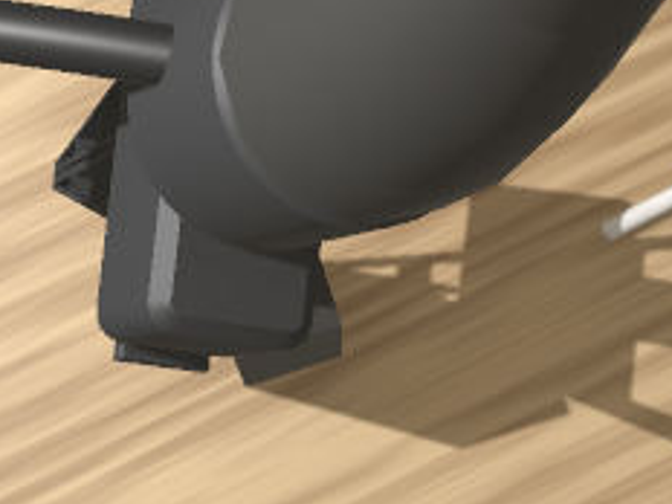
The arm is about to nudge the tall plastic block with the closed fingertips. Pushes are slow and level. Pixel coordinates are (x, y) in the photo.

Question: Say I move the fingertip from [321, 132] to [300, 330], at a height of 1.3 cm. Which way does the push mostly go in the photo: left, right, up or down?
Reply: down

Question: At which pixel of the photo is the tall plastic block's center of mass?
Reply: [276, 313]

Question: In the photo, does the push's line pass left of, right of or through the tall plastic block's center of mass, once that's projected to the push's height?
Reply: Right of it

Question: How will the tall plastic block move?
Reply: It slides, and turns clockwise by about 40° (seen from above).
